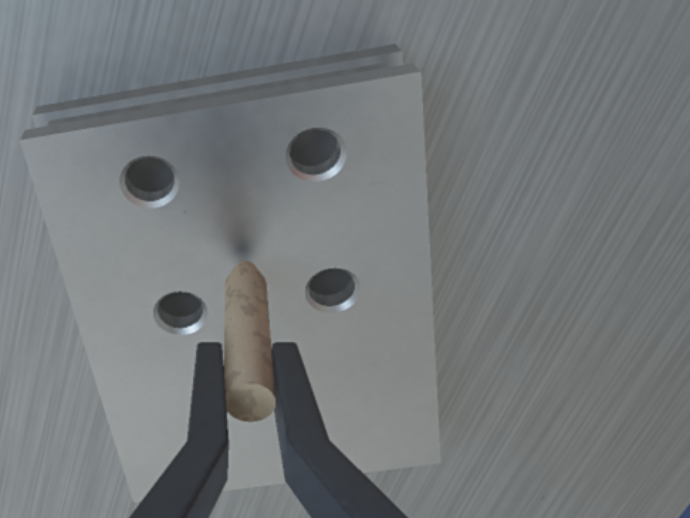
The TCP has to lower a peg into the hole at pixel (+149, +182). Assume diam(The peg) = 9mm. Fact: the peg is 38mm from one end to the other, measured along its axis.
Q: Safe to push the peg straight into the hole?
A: No. Swing the peg's tail end 4° to the right, pivoting on its tip. Move the peg 20.5 mm to the left and 21.4 mm nearer to the camera. Then slide it straight in.

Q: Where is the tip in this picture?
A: (245, 270)

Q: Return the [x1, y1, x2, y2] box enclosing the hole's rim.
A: [124, 160, 174, 203]

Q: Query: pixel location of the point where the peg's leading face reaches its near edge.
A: (245, 260)

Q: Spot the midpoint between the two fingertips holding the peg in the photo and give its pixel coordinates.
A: (246, 364)

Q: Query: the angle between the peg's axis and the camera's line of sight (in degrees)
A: 37

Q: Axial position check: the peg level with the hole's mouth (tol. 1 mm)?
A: no

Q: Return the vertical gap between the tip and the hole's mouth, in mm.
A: 3.5

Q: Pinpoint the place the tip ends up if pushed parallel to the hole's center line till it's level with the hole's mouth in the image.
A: (244, 260)

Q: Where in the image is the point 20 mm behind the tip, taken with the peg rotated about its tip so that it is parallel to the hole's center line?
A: (253, 332)
